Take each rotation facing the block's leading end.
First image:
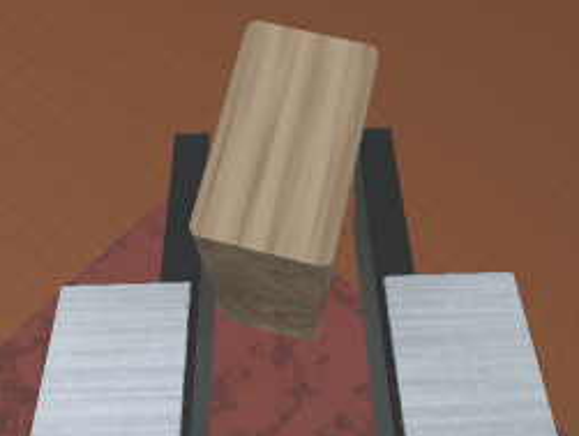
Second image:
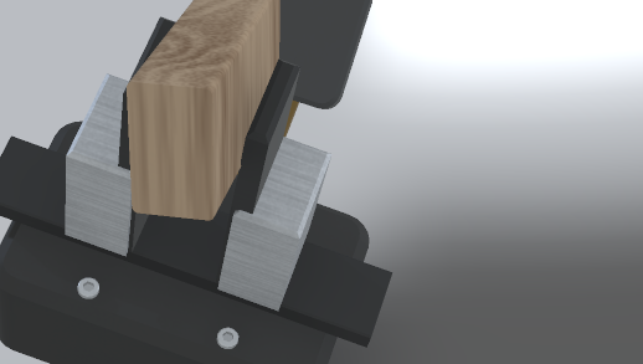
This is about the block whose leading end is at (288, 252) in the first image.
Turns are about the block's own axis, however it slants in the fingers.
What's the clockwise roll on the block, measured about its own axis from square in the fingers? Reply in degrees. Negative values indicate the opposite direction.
-15

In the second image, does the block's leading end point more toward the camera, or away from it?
toward
